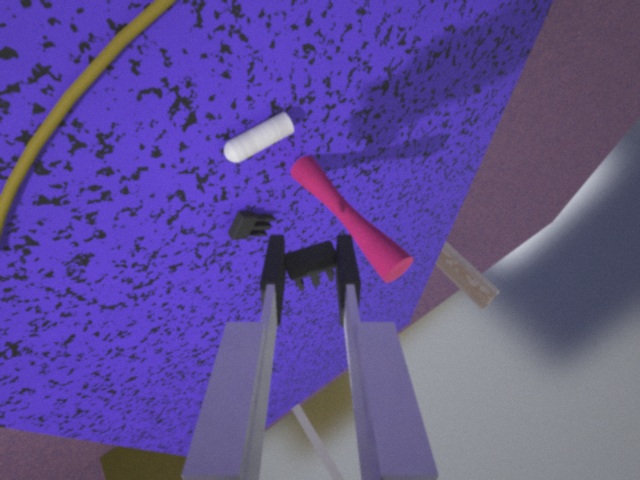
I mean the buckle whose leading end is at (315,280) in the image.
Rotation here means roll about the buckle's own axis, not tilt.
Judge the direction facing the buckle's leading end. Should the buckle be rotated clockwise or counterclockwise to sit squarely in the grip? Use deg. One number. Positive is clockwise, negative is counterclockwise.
-17
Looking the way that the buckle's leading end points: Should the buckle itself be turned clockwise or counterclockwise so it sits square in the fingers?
clockwise
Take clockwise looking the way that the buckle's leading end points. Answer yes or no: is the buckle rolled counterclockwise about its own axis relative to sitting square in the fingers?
yes
